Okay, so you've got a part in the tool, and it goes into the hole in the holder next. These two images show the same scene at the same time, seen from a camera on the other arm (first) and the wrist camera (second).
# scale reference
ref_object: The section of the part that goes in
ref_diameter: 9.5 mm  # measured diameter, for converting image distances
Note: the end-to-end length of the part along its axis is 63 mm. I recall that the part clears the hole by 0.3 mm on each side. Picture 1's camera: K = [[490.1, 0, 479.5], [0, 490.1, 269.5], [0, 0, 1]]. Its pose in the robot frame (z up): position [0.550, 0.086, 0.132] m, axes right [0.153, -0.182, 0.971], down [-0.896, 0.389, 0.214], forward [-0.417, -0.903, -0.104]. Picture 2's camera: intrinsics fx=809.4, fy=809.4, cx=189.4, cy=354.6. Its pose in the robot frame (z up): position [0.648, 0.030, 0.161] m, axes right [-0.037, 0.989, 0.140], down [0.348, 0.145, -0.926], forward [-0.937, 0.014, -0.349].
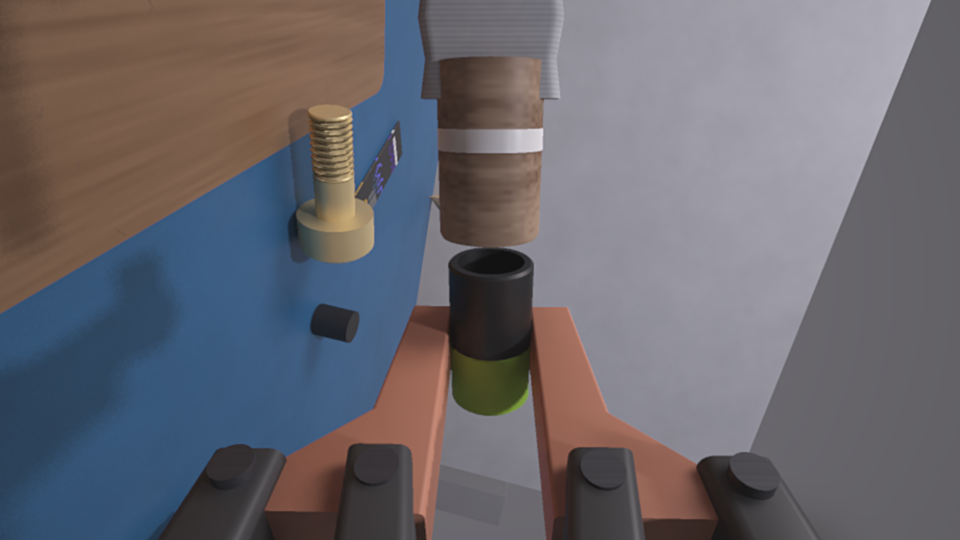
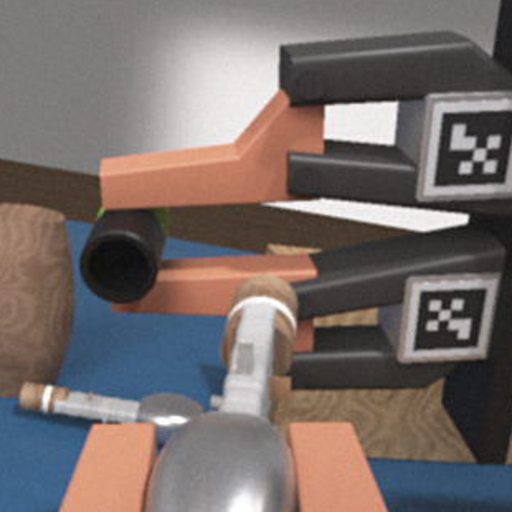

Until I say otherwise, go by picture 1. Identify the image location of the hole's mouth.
[491, 261]
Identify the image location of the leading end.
[489, 235]
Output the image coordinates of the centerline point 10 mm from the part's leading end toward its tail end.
[490, 127]
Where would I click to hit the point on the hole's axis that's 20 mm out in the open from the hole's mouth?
[492, 123]
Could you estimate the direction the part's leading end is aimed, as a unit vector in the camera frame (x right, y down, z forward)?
[0.00, 0.95, 0.30]
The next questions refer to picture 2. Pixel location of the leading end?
[265, 303]
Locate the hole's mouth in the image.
[118, 268]
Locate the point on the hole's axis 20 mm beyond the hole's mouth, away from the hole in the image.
[98, 325]
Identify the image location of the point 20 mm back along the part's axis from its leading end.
[253, 371]
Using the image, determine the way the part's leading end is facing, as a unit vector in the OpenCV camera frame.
[0.16, -0.49, 0.86]
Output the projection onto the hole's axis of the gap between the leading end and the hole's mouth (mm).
12.3
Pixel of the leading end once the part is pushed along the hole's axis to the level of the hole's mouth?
[263, 269]
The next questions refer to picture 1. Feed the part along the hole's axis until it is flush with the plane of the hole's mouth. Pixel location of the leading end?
[488, 344]
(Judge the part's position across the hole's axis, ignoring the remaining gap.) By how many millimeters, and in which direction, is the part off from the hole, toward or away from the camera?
23.5 mm toward the camera
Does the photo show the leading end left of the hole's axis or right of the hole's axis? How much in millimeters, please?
0.2 mm left
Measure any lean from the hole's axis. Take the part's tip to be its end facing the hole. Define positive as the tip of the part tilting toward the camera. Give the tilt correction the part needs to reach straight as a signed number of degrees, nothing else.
-5.7
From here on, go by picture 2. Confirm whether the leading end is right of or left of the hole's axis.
right
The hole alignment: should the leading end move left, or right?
left
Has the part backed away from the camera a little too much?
No
